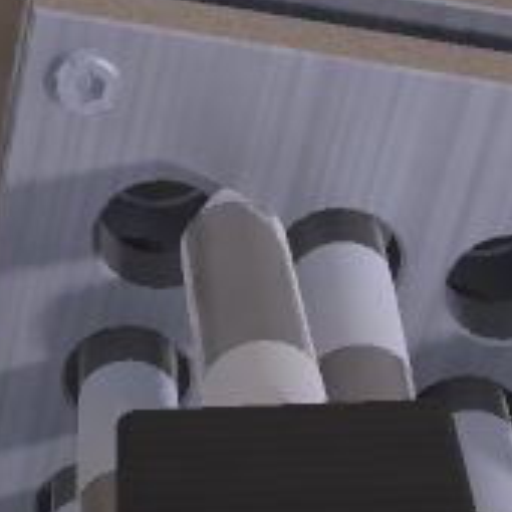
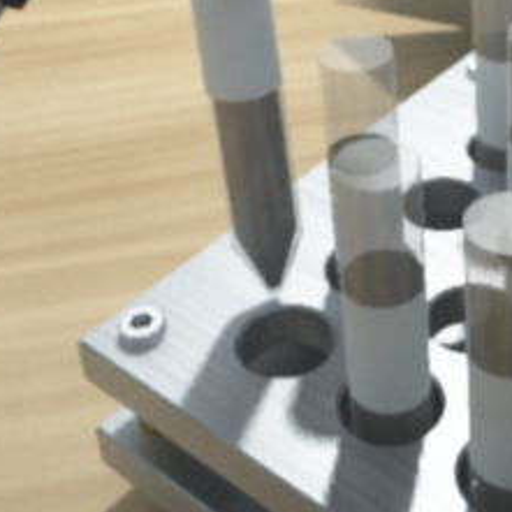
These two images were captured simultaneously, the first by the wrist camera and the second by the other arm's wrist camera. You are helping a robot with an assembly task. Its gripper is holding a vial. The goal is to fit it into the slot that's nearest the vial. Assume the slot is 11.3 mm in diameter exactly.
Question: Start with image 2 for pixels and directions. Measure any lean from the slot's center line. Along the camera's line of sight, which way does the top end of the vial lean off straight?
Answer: Away from the camera
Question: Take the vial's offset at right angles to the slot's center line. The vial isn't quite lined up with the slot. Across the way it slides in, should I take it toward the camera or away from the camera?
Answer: toward
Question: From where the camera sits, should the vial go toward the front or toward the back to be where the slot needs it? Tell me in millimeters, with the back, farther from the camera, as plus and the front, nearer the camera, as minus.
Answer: -7.1 mm
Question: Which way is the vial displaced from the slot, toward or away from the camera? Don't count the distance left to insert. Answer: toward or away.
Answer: away
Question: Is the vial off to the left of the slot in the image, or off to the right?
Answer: It's off to the left.
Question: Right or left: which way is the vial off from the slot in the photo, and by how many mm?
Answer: Left, 0.7 mm
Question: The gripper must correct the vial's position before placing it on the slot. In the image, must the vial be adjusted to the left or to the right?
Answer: To the right
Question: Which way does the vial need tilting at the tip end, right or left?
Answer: Left
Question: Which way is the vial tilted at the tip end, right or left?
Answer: Right
